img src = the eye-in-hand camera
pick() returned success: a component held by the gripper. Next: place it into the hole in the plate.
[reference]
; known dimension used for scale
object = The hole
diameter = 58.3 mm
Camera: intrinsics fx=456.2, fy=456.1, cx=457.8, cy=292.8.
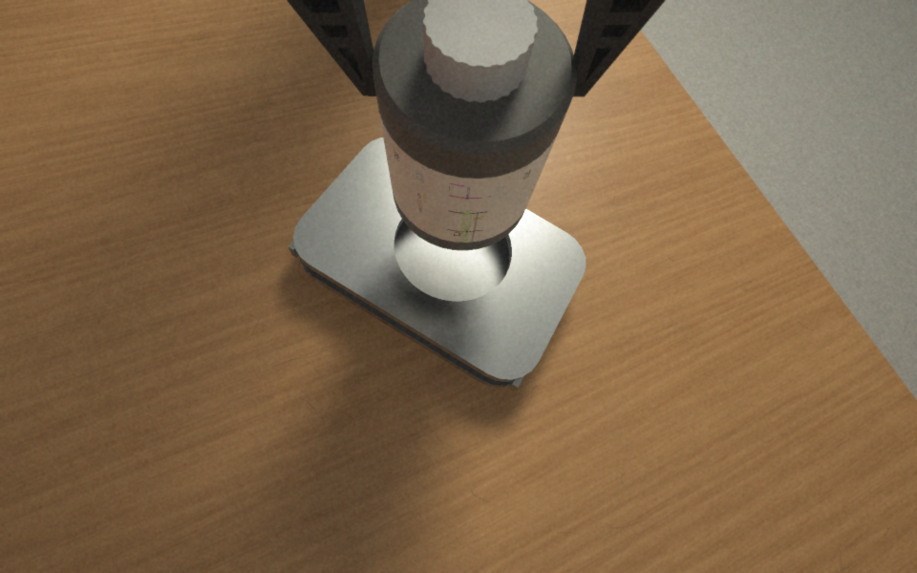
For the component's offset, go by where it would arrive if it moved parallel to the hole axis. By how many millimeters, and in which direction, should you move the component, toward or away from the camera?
4 mm toward the camera
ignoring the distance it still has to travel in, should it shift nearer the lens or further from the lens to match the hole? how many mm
nearer the lens, 4 mm
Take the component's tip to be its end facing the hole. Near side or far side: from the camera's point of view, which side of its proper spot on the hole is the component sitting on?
Far side
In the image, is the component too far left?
Yes
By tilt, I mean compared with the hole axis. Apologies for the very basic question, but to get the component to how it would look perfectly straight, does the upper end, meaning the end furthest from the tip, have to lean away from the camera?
Yes
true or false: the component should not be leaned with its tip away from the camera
true
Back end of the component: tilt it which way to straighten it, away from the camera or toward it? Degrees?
Away from the camera, 6°
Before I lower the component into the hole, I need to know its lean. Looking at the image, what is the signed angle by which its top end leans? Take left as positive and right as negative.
4°
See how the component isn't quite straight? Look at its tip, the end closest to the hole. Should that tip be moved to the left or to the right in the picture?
Left
